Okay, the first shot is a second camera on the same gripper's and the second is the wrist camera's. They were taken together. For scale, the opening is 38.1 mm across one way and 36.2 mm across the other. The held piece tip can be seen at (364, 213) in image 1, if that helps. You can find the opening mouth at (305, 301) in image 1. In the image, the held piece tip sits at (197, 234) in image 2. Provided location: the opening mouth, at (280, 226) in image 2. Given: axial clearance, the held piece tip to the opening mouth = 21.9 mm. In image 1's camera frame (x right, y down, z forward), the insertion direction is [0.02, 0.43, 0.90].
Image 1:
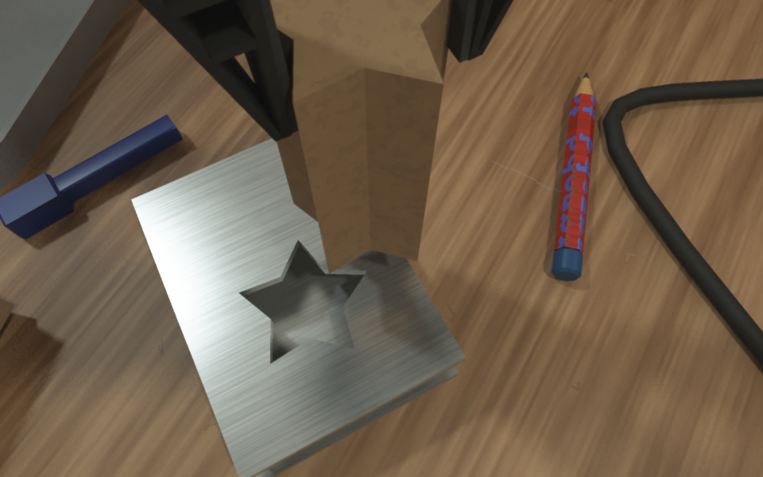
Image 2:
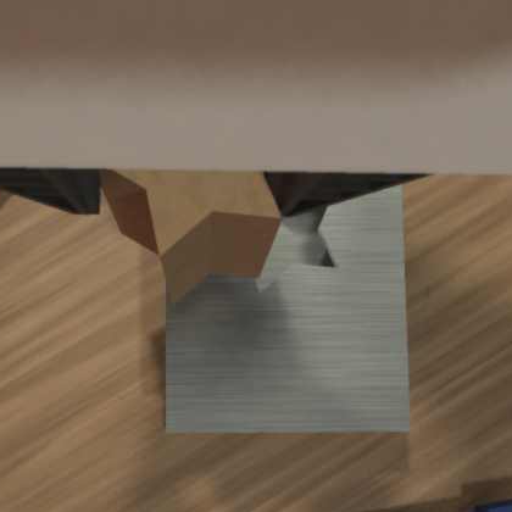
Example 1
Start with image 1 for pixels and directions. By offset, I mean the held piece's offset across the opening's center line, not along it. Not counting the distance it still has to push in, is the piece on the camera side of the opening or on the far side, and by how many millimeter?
On the far side, 11.9 mm.

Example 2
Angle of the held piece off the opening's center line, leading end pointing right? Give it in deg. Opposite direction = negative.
-1

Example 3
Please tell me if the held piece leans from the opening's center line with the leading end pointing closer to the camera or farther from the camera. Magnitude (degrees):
0 degrees
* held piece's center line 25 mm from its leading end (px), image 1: (362, 161)
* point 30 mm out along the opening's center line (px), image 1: (288, 261)
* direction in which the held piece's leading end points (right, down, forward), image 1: [0.00, 0.44, 0.90]
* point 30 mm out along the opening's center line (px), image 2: (293, 200)
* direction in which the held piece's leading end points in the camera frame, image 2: [0.01, 0.13, 0.99]
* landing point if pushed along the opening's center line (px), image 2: (195, 250)
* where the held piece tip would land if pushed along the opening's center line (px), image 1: (368, 247)
